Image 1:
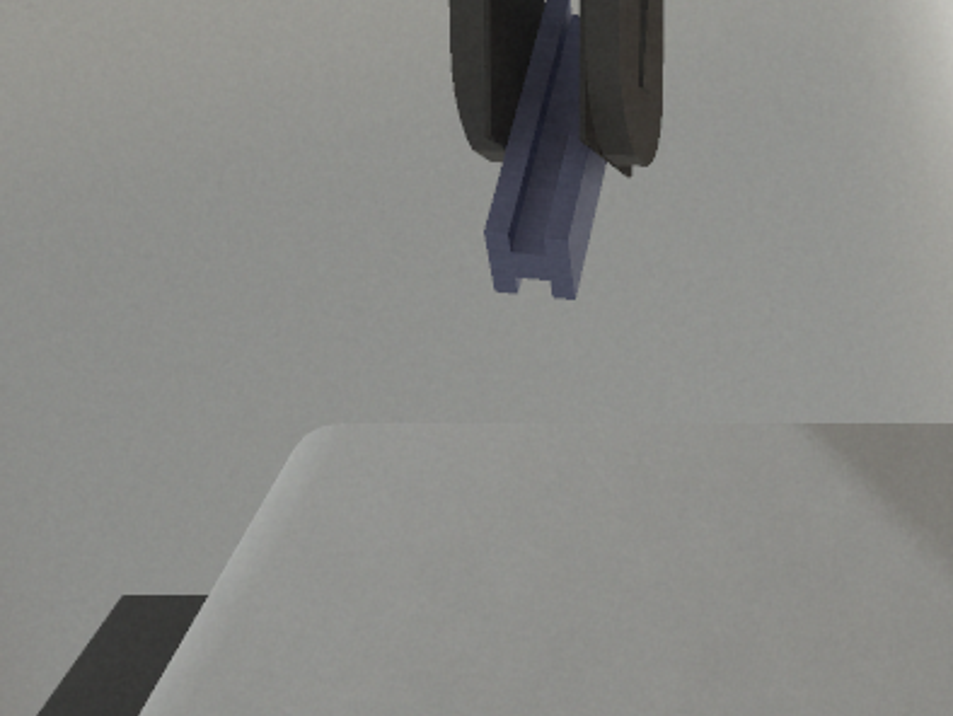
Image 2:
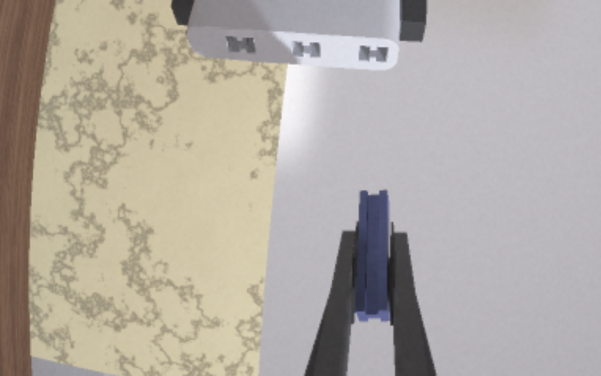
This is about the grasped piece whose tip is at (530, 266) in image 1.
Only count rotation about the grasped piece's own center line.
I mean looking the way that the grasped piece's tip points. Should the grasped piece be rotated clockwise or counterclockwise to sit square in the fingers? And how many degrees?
Clockwise, 7°
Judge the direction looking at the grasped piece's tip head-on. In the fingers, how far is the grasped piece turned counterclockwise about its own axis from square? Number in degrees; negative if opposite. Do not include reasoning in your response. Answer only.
-7
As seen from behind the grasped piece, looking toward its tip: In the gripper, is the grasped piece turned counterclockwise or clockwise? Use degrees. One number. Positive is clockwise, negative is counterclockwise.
-7
